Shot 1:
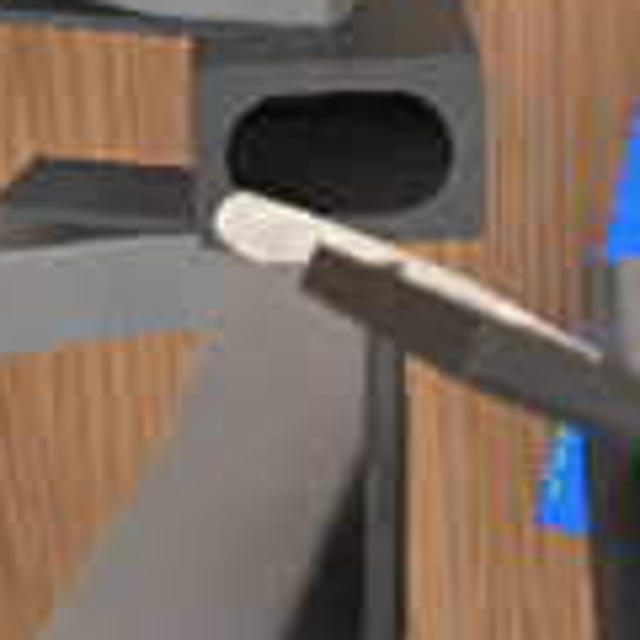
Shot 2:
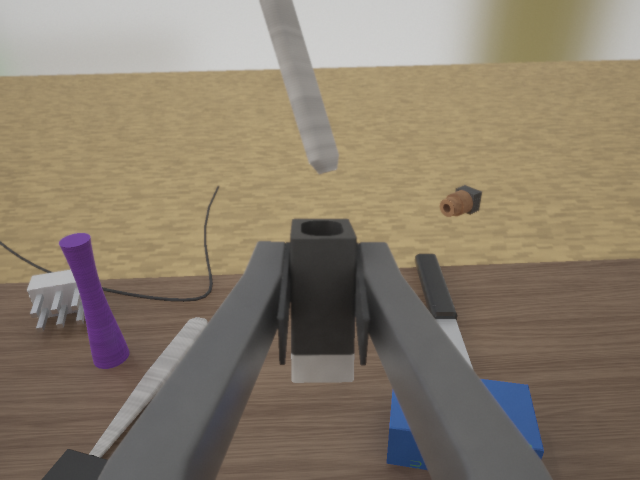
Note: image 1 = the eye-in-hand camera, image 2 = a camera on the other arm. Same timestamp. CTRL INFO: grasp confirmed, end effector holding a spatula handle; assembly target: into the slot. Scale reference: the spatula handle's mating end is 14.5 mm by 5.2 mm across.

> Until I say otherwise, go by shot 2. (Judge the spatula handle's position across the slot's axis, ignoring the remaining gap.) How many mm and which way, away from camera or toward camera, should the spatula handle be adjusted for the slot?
5.3 mm away from the camera.
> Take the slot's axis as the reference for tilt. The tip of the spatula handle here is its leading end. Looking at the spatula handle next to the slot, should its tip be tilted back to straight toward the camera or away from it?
Its tip should be tilted back away from the camera.
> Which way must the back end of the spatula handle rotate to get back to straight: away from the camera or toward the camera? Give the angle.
Toward the camera, 7.4°
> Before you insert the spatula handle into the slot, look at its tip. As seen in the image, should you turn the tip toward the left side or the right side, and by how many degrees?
The left side, 17.5 degrees
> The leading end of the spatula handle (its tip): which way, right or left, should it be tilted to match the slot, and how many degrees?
Left, 17.5°
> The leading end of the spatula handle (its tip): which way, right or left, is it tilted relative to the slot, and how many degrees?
Right, 17.5°
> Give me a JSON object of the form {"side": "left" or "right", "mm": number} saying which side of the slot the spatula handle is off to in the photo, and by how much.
{"side": "right", "mm": 1.8}
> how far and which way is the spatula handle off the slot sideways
1.8 mm right
